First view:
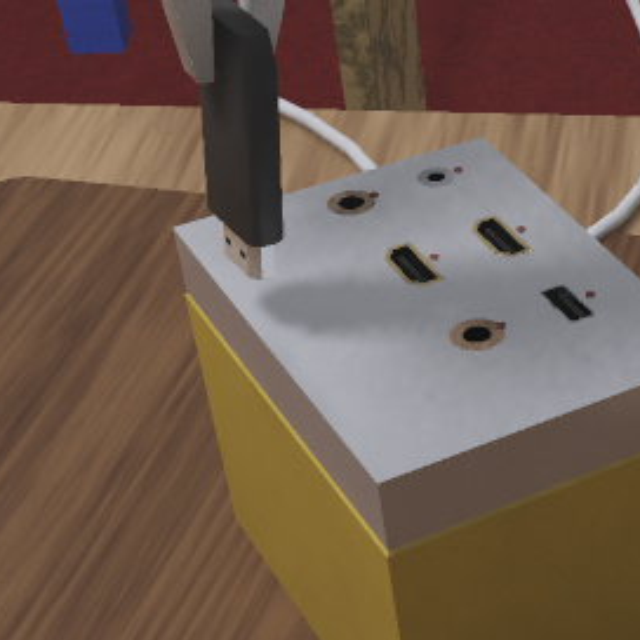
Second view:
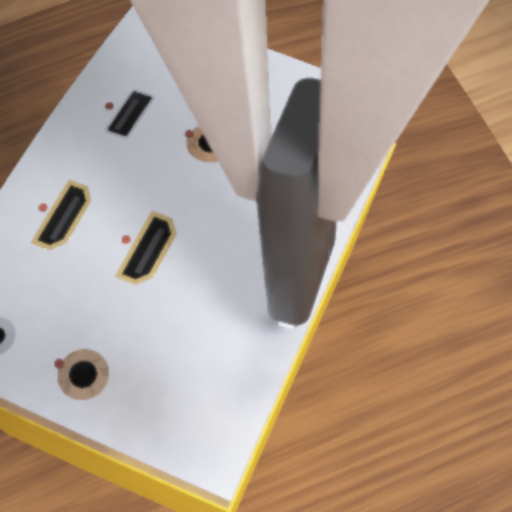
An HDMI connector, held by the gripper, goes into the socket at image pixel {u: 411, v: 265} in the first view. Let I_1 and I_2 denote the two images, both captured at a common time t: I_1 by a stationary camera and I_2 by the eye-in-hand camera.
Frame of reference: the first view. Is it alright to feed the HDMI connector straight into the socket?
No. Swing the HDMI connector's top 7° left and 2° to the near side, pivoting on its bottom. Roll it 6° clockwise, as seen from its top. Shift the HDMI connector 32.3 mm right and 9.8 mm to the far side. Then push it straight in.
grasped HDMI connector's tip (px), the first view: (247, 264)
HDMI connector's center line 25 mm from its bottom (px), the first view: (241, 148)
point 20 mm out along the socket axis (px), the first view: (400, 181)
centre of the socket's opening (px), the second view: (149, 249)
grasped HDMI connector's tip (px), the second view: (302, 296)
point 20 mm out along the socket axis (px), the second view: (140, 201)
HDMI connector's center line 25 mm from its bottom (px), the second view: (302, 227)
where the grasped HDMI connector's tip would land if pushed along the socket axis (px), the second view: (295, 317)
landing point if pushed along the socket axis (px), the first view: (256, 310)
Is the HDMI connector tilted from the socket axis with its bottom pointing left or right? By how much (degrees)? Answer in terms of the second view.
right, 7°
